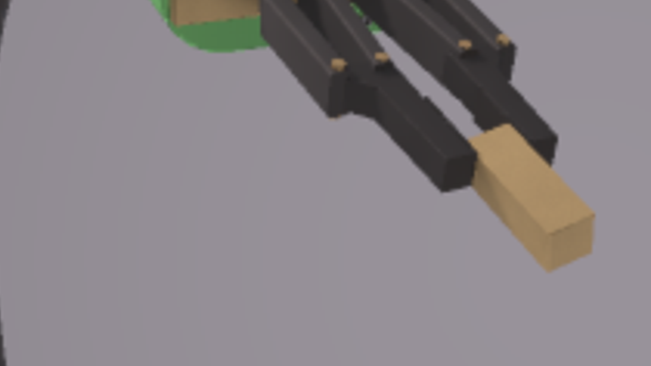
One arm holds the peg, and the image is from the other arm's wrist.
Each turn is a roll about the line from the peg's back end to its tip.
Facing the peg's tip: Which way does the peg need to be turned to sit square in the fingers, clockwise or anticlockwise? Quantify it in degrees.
Clockwise, 11.6°
